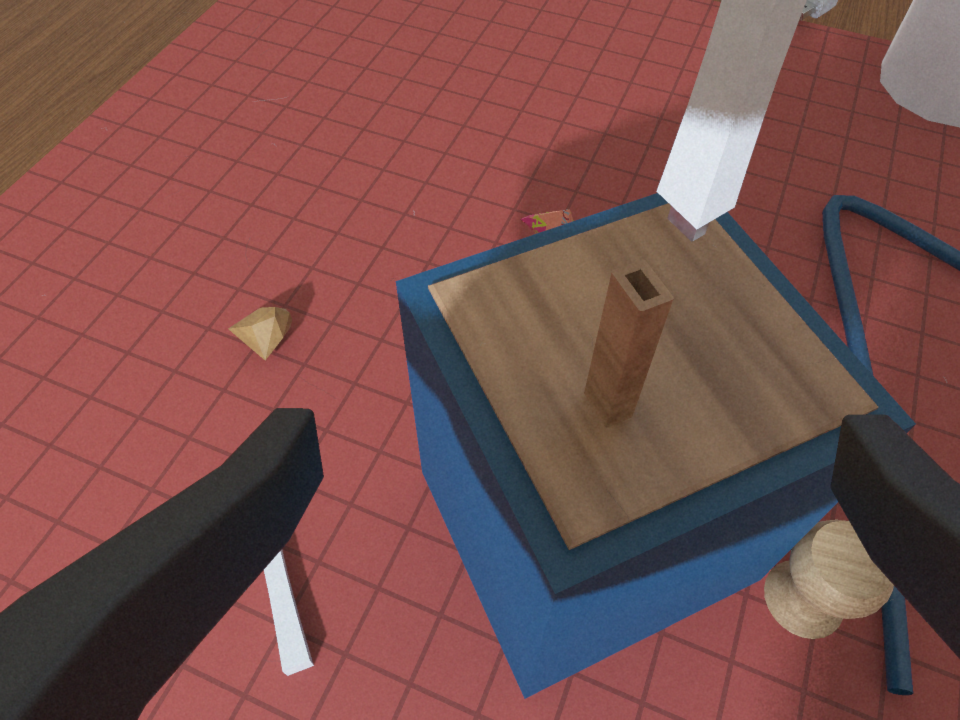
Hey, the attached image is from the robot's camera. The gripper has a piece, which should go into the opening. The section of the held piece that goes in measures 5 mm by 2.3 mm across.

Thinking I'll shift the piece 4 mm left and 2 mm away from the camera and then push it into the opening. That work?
No. Swing the piece's top 4° away from the camera, pivoting on its lower end. Roll it 9° clockwise, as seen from its top. Then make that move, and push it straight in.
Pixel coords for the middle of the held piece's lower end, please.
(685, 227)
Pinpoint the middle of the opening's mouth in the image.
(642, 284)
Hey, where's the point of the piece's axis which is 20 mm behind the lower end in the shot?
(725, 111)
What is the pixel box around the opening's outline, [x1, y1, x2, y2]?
[624, 269, 660, 300]
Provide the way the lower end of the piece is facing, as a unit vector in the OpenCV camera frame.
[0.01, 0.50, 0.87]
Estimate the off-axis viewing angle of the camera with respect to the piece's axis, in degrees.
42
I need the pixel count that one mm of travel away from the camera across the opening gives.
4.9
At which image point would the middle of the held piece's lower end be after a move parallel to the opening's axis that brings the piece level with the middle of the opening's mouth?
(661, 301)
